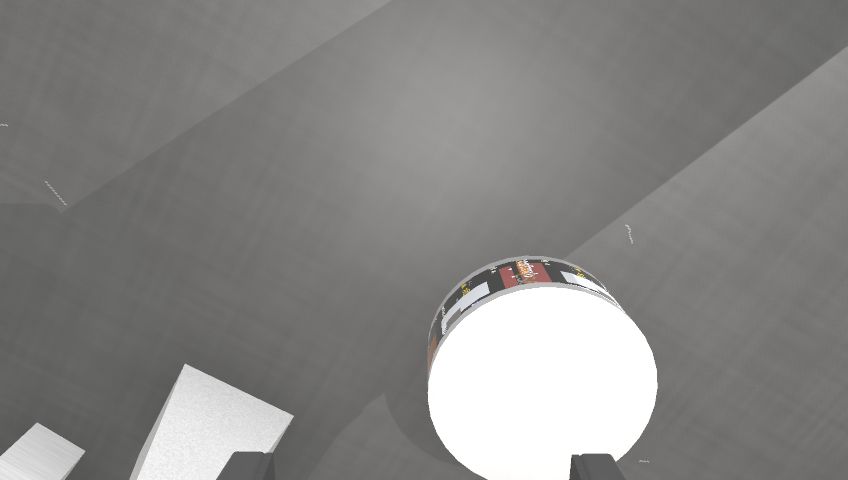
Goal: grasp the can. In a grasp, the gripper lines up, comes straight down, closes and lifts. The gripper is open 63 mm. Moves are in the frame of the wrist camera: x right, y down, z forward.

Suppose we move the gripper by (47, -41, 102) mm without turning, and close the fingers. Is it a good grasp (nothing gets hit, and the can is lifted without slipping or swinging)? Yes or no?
No
